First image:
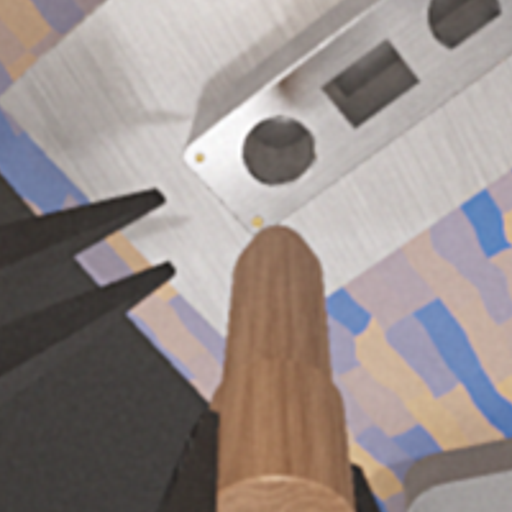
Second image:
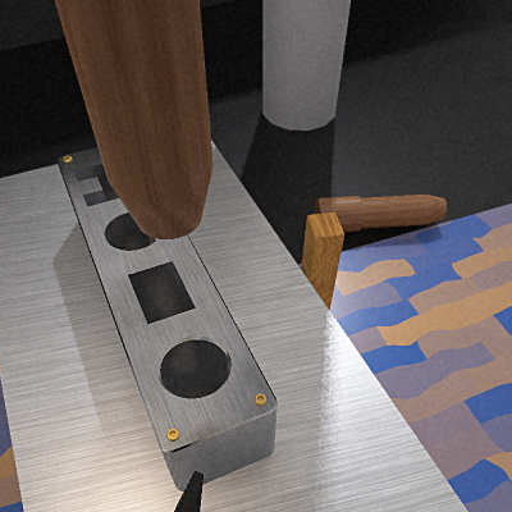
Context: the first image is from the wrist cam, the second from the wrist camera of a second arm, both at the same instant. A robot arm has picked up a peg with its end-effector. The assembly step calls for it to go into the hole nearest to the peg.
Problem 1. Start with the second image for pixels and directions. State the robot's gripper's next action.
Shift the peg 0.9 mm left and 1.0 mm farther from the camera. Then push it straight in.
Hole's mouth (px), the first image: x=279, y=152
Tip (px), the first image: x=277, y=250
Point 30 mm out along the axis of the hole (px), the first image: x=279, y=187
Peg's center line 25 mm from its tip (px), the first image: x=277, y=298
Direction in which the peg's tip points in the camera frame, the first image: [0.00, -0.41, 0.91]
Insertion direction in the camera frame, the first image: [0.00, -0.41, 0.91]
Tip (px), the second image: x=169, y=217
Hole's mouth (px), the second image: x=194, y=366
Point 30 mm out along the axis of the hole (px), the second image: x=184, y=314
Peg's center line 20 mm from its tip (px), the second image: x=155, y=143
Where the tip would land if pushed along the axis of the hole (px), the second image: x=197, y=367
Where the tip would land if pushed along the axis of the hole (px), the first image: x=277, y=155

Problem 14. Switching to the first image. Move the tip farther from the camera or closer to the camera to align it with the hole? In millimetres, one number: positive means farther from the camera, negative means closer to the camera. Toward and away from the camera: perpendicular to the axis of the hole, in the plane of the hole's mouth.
-1.3

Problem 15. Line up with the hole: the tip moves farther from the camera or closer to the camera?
Closer
